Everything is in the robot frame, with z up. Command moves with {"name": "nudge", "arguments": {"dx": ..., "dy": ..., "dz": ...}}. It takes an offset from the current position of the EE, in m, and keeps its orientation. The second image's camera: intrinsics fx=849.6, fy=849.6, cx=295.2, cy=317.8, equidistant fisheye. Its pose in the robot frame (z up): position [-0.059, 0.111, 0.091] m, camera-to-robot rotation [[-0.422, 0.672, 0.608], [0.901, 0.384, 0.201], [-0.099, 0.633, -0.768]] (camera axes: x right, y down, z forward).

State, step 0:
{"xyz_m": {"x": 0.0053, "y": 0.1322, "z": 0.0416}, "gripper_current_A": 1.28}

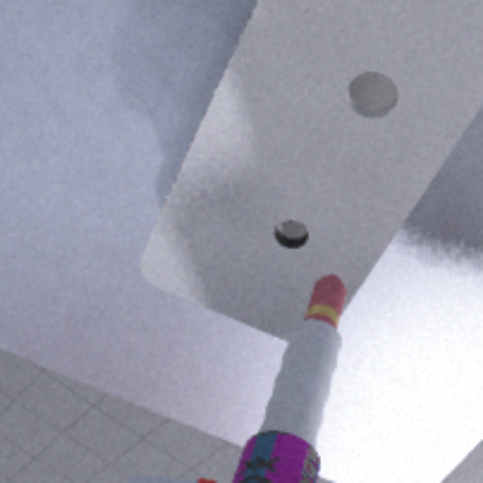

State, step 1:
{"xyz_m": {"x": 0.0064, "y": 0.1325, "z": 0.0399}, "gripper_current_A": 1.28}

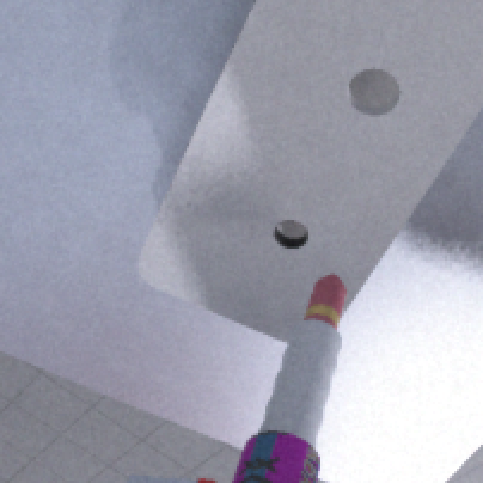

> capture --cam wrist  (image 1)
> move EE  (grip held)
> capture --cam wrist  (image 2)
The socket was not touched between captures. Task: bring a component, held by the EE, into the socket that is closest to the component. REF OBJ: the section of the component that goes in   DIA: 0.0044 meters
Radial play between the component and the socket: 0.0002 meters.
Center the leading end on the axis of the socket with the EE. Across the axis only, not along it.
{"name": "nudge", "arguments": {"dx": 0.0013, "dy": -0.0065, "dz": 0.0000}}

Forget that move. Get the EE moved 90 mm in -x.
{"name": "nudge", "arguments": {"dx": -0.0900, "dy": 0.0000, "dz": 0.0000}}
